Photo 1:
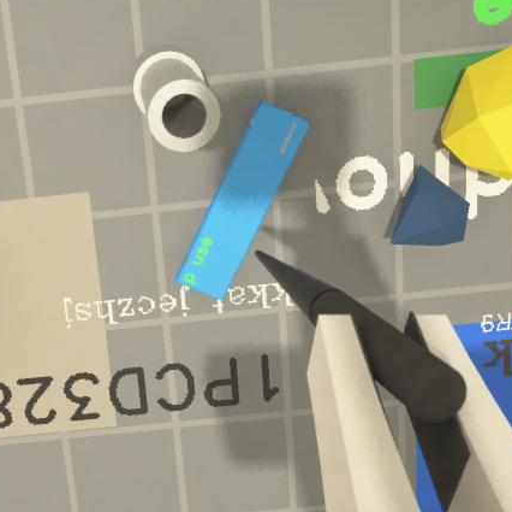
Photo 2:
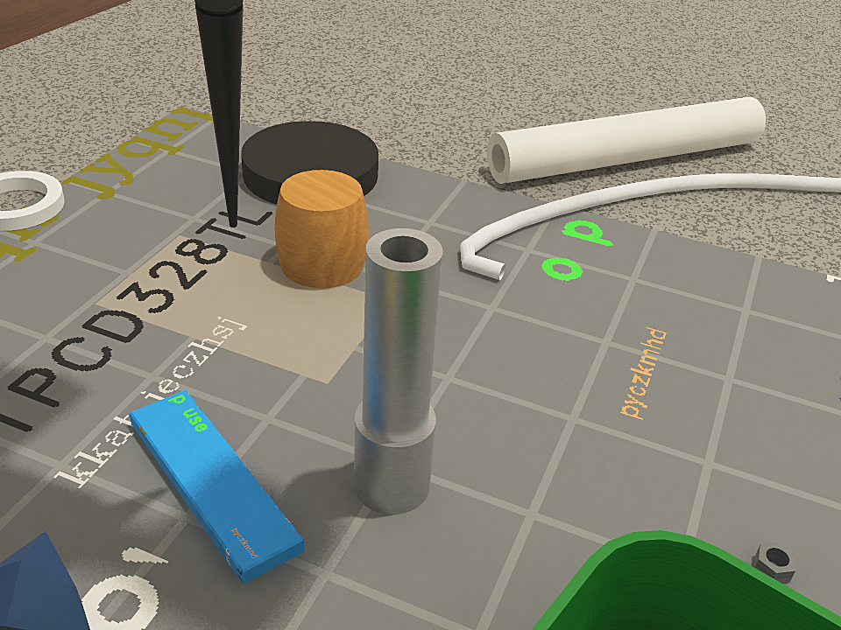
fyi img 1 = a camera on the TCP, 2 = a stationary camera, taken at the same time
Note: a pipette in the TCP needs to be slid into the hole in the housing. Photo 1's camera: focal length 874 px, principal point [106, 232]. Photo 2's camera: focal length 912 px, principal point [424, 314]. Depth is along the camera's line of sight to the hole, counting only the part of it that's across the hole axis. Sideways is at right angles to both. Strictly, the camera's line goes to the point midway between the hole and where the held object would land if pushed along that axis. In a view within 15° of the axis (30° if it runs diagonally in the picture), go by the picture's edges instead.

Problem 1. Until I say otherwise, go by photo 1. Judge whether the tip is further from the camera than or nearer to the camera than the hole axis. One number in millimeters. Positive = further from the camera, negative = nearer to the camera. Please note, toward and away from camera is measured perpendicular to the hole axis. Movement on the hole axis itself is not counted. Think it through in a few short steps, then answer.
Photo 1: tip at [257, 253], hole at [184, 116]
Photo 2: tip at [233, 225], hole at [404, 249]
Let g be the gap along the axis, d the offset away from photo 1's camera, and s the offset to the right in photo 1
s ≈ 0.0 mm
In photo 1 it looks 40.0 mm out along the axis: 0.18 g + 0.98 d = 40.0
In photo 2 it looks 3.4 mm out along the axis: 0.83 g - 0.56 s = 3.4
Solving: g = 4.1 mm, d = 40.1 mm
Answer: 40.1
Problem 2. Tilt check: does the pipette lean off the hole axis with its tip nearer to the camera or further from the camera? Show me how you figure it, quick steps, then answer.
Tip at [257, 253]
50 mm back along its center line: [323, 304]
If it were straight, that would be at [298, 329]
The difference has a component of 10.0 px nearer to the camera
At about 4.54 px/mm, that's 10.0 / 4.54 = 2.2 mm
Its back end leans asin(2.2 / 50) = 3° that way, so its tip points further from the camera
Answer: further
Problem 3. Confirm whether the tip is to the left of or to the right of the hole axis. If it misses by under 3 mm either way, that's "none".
none
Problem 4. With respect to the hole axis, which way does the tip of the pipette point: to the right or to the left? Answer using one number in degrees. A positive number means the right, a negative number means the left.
-8
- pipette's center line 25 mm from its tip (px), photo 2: [227, 135]
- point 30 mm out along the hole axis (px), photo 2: [410, 133]
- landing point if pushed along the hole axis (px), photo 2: [234, 240]
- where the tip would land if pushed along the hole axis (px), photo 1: [255, 248]
